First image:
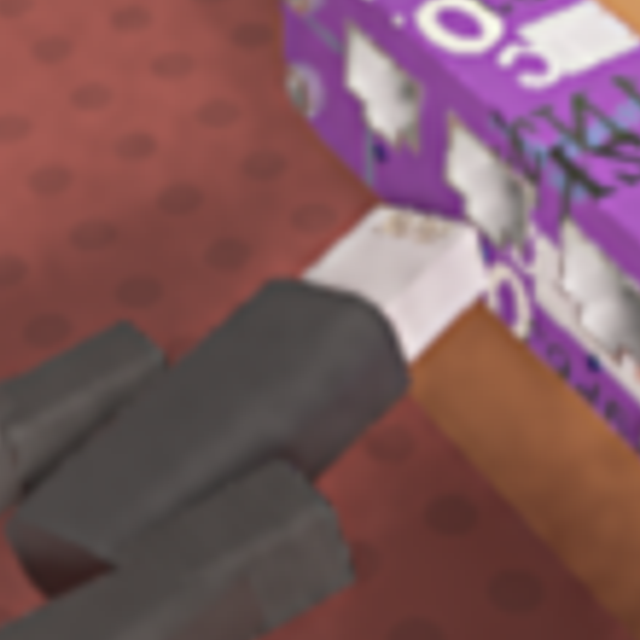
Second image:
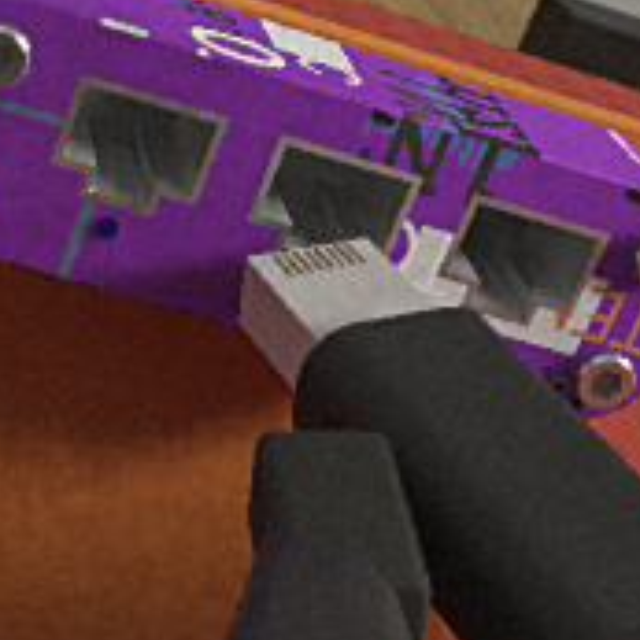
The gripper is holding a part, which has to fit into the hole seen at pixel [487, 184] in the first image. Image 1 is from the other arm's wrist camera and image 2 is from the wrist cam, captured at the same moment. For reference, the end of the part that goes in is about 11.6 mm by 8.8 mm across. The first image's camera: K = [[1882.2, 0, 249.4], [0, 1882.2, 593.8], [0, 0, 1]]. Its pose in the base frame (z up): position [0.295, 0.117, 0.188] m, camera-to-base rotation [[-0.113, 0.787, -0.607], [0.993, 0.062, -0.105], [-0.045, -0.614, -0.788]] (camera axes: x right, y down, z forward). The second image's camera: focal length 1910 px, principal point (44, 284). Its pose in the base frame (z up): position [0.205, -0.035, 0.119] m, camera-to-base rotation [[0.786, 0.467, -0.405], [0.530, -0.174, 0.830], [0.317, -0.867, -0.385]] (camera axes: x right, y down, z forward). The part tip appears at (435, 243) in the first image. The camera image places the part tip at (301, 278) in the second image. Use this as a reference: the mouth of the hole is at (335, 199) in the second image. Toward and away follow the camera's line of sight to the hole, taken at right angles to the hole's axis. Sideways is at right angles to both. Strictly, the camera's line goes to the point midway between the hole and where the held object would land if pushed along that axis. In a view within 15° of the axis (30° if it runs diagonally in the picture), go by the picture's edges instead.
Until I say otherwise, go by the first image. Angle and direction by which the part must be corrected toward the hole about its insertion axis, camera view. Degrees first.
17° clockwise
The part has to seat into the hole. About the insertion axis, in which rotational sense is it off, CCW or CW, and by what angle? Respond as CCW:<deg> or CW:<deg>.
CCW:17
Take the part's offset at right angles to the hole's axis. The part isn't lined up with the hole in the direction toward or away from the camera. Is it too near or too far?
Too far
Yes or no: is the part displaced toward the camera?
No
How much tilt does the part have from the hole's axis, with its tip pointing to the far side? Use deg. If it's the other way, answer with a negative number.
12
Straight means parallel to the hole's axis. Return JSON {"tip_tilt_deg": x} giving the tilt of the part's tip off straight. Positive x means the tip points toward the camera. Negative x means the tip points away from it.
{"tip_tilt_deg": -12}
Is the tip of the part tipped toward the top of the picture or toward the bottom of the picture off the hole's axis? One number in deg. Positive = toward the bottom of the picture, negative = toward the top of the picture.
-15
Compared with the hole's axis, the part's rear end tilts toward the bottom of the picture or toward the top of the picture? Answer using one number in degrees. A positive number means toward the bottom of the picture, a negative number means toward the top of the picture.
15
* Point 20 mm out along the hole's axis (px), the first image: (309, 263)
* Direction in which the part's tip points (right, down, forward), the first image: [0.64, -0.64, 0.42]
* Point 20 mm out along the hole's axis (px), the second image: (383, 296)
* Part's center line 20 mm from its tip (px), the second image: (418, 409)
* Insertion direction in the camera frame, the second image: [-0.05, -0.42, 0.91]
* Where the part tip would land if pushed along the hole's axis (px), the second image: (292, 256)
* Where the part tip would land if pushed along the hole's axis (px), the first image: (475, 225)
